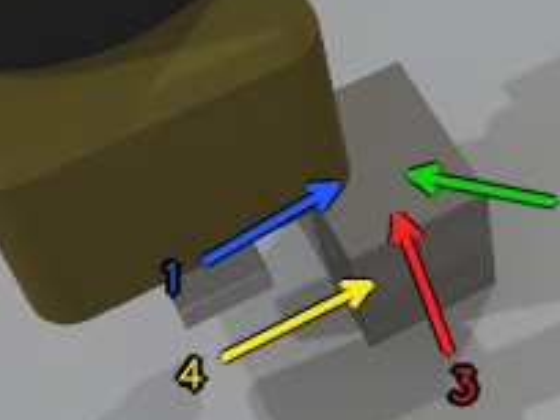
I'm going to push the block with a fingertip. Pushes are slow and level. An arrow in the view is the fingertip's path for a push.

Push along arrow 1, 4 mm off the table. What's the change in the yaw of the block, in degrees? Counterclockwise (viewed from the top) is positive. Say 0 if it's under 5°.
-29
